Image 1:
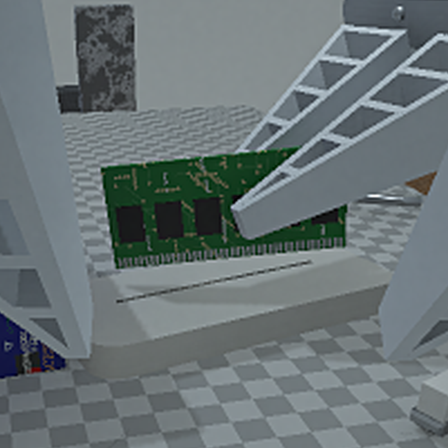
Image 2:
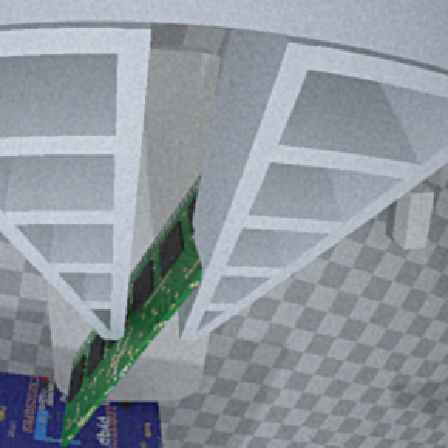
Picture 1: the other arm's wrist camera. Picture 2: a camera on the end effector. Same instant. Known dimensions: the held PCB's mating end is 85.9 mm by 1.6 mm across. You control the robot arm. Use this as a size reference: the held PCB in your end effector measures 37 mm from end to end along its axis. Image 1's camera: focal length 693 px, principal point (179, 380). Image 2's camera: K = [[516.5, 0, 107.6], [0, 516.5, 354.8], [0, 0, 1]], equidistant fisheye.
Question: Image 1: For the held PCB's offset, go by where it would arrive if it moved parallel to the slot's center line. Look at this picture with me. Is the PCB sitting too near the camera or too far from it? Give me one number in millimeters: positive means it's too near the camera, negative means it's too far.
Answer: +2.5 mm
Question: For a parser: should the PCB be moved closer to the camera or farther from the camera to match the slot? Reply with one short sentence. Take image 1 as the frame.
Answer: It should be moved farther from the camera.
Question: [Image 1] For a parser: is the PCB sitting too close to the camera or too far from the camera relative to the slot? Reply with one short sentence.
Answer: It is too close to the camera.
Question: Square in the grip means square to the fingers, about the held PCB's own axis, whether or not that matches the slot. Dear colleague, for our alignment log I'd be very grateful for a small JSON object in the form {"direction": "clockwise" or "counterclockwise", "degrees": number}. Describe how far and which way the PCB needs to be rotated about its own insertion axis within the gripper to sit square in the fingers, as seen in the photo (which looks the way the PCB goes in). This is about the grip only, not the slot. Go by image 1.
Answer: {"direction": "counterclockwise", "degrees": 27}
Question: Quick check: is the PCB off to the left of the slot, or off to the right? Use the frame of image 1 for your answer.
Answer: It's off to the right.
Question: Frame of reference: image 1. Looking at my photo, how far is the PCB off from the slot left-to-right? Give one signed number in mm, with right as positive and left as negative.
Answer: +3.3 mm
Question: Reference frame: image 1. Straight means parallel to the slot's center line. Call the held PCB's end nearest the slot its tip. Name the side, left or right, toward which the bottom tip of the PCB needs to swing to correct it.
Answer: left
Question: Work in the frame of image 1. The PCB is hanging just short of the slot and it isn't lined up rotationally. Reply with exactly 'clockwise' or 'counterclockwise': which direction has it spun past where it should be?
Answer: clockwise
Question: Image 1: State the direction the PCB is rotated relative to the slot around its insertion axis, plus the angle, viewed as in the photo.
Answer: clockwise, 27°
